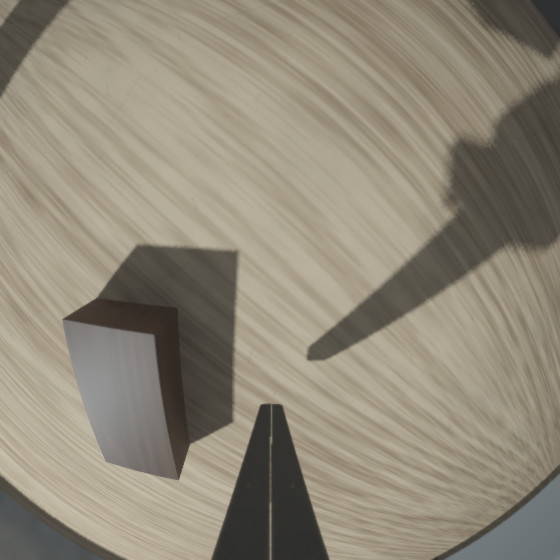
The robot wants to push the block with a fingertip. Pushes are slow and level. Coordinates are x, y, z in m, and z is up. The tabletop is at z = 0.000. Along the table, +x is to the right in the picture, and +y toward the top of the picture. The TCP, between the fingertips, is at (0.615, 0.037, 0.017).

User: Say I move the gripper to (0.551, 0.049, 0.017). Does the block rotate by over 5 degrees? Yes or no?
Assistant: Yes

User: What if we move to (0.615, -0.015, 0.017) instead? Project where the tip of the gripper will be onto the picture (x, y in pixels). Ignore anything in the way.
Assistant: (273, 481)
